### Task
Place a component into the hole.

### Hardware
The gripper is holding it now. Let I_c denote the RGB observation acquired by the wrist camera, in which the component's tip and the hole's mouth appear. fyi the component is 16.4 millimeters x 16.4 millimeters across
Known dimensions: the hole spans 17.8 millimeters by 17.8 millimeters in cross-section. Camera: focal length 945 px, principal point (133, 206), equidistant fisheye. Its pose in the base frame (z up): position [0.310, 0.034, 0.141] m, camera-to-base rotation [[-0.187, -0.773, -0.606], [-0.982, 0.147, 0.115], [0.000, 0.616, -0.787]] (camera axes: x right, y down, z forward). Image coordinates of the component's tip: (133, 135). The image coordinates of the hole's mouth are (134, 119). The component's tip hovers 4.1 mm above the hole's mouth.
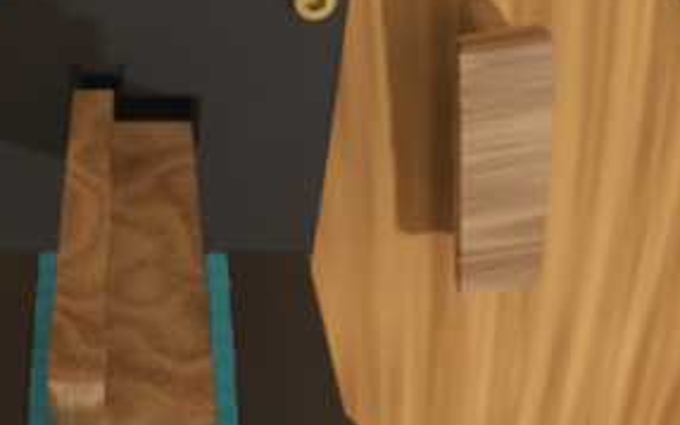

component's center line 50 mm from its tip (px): (133, 402)
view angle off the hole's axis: 33°
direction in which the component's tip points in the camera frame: [0.00, -0.62, 0.79]
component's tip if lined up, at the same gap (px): (134, 135)
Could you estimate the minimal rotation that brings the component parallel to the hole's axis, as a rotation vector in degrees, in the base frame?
[0, 0, 0]
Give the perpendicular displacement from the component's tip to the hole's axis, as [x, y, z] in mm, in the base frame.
[-0.1, -0.2, 0.0]
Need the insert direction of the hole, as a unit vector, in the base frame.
[0.00, 0.00, -1.00]
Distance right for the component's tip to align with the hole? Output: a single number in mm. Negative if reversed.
0.2
